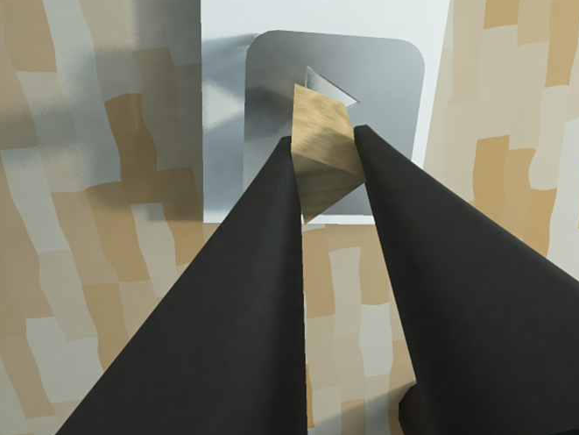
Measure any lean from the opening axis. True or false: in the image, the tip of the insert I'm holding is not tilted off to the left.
True
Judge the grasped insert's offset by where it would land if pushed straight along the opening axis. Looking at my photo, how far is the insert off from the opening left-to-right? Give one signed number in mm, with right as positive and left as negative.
-5.3 mm
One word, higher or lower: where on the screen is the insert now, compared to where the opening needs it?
lower
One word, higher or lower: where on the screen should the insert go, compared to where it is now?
higher
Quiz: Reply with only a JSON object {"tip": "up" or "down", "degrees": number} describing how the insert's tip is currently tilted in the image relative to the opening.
{"tip": "up", "degrees": 4}
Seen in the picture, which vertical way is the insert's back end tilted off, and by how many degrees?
Down, 4°
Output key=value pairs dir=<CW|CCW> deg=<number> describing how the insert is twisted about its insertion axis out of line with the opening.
dir=CCW deg=13
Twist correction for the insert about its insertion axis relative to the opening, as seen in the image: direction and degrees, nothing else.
clockwise 13°
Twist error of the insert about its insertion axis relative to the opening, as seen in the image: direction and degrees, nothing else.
counterclockwise 13°
